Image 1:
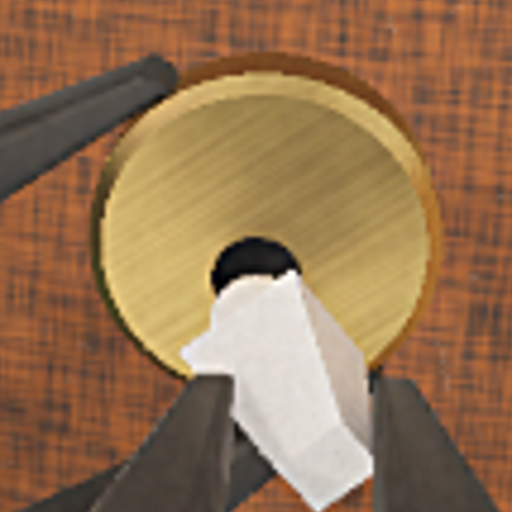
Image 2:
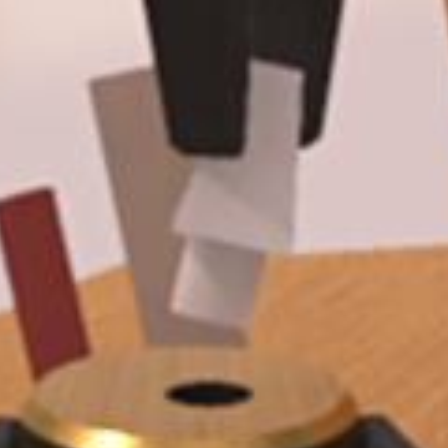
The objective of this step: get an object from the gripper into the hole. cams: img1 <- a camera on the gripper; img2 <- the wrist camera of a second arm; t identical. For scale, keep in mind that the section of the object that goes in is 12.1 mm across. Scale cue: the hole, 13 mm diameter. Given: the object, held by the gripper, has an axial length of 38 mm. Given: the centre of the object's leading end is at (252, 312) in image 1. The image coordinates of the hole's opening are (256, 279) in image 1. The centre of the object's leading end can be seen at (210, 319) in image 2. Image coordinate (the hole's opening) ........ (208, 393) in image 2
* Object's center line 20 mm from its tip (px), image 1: (289, 386)
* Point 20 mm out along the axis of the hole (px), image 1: (249, 335)
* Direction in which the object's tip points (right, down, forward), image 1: [-0.26, -0.34, 0.90]
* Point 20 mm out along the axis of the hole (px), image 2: (208, 264)
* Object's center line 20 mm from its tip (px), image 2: (241, 189)
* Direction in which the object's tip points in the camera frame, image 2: [-0.23, 0.97, 0.00]
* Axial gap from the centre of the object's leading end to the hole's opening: 11.7 mm
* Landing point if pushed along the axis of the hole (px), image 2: (210, 394)
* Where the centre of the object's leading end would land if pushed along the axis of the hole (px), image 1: (256, 280)
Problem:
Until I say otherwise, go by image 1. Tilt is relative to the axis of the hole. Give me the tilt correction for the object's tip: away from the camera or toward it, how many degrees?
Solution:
Away from the camera, 4°
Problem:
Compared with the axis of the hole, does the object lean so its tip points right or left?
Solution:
Left
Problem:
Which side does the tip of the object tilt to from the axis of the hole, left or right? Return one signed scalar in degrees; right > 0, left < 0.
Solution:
-17
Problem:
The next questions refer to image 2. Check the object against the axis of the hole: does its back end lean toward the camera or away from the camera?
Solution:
Away
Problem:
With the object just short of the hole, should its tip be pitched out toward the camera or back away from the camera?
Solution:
Back away from the camera
